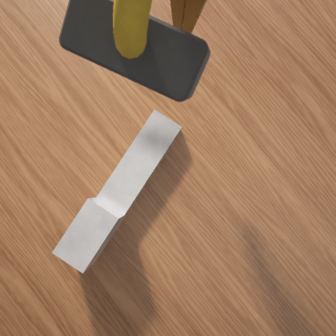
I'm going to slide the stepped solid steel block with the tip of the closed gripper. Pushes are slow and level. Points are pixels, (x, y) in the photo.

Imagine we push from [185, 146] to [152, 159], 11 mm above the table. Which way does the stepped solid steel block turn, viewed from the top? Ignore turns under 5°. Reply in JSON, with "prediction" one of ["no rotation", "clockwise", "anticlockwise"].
{"prediction": "anticlockwise"}
